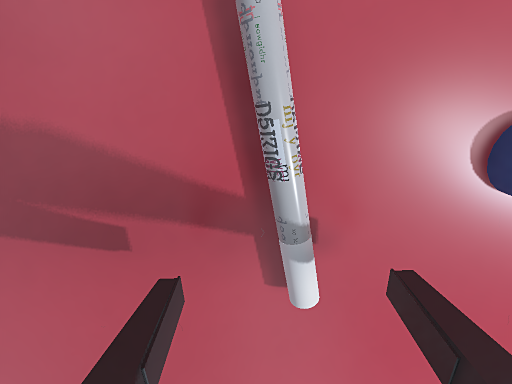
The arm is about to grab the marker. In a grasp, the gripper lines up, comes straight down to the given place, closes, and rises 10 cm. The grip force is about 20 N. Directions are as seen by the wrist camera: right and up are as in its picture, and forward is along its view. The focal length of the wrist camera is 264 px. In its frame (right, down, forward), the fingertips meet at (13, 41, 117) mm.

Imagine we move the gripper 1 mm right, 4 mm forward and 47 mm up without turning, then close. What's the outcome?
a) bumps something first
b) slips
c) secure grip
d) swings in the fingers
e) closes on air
c

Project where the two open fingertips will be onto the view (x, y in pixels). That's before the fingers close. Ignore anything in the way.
(186, 184) and (384, 176)

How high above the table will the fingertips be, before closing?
7 mm
